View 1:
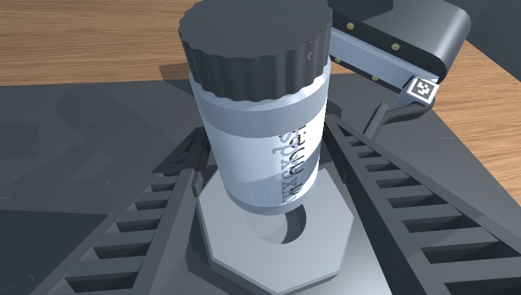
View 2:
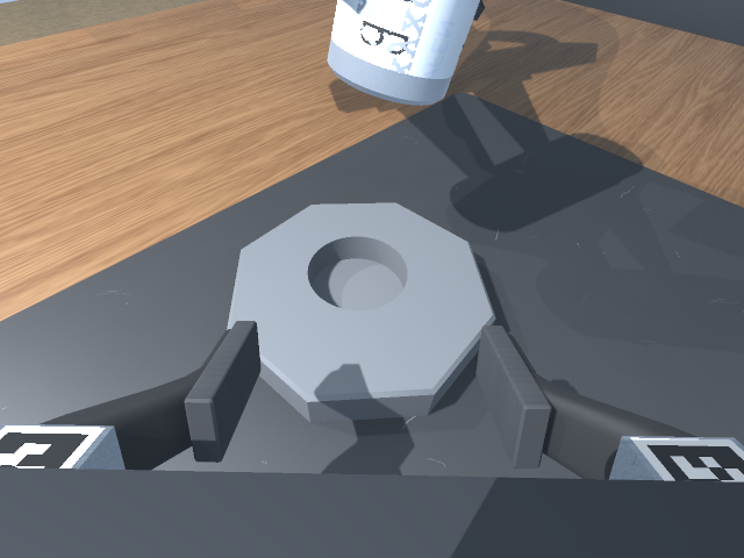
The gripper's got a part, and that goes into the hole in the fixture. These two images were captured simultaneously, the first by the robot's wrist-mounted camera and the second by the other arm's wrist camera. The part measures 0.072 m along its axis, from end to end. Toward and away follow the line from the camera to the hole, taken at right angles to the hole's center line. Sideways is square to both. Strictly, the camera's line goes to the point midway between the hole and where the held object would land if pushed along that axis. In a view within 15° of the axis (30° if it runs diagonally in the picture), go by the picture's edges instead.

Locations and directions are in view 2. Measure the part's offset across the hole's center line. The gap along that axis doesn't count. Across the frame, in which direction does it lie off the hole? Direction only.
right
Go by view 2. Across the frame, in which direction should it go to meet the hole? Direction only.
left
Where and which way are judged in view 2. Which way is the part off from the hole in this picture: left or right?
right
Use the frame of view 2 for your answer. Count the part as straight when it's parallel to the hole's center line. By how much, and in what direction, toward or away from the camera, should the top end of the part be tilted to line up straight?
7° toward the camera
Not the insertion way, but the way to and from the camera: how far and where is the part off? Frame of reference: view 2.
24 mm too far from the camera
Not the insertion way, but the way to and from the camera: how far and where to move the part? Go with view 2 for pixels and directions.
24 mm closer to the camera
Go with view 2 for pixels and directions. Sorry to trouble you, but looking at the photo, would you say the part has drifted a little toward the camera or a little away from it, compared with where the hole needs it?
away
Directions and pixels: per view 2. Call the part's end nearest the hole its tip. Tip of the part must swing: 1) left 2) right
2
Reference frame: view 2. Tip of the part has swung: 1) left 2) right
1
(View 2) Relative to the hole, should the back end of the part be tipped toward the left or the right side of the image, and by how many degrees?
Toward the left side, 12 degrees
